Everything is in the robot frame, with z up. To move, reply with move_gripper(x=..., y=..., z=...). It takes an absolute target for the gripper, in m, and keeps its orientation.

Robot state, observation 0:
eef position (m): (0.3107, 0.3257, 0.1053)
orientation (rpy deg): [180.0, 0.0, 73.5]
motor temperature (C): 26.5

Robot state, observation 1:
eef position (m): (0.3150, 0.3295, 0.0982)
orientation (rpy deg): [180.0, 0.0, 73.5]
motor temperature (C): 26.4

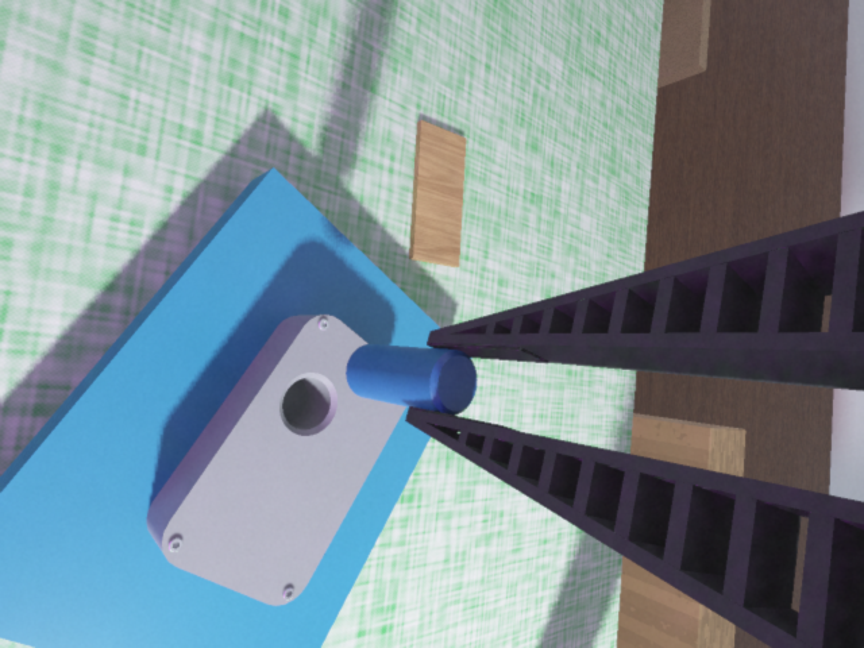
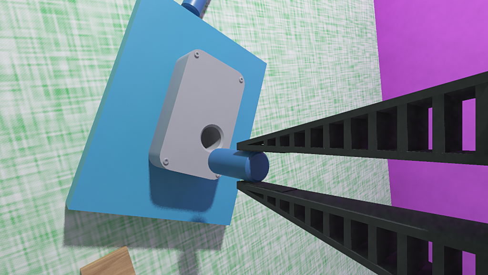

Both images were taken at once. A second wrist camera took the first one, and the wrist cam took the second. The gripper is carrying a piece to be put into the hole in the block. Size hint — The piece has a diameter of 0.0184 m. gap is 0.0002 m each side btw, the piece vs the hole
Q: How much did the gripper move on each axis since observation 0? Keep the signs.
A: (0.0043, 0.0038, -0.0071)
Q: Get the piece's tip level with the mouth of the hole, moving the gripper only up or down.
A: move_gripper(x=0.3150, y=0.3295, z=0.0792)
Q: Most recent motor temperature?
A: 26.4 C
